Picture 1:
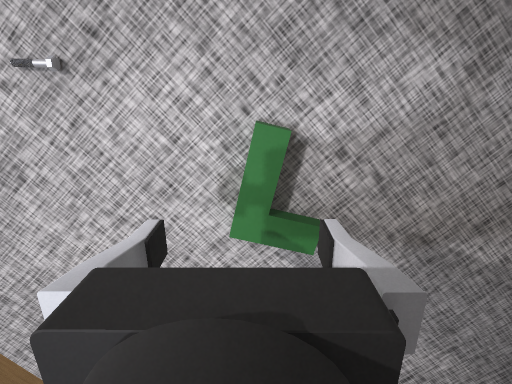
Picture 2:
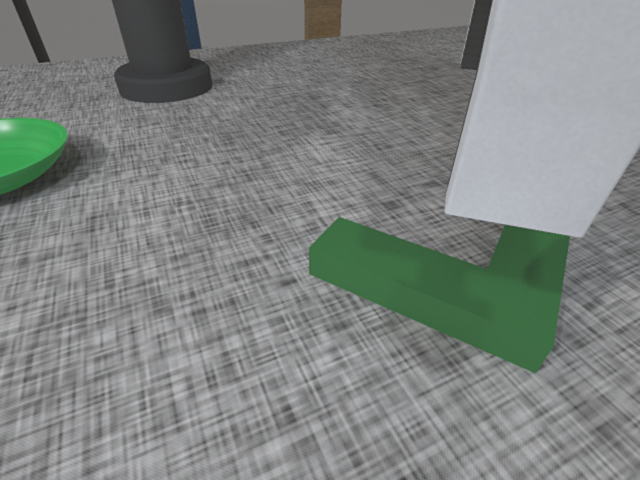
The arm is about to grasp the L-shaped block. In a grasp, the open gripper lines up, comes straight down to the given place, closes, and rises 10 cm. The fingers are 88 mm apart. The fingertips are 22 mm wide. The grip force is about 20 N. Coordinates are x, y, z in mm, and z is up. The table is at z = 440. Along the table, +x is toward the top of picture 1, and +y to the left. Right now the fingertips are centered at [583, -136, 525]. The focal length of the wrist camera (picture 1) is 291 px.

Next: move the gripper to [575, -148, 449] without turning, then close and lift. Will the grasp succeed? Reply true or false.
true

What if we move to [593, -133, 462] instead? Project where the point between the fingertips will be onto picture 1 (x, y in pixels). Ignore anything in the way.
[242, 187]

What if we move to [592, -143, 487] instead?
[255, 199]

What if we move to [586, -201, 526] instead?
[356, 233]

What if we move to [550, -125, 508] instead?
[228, 269]
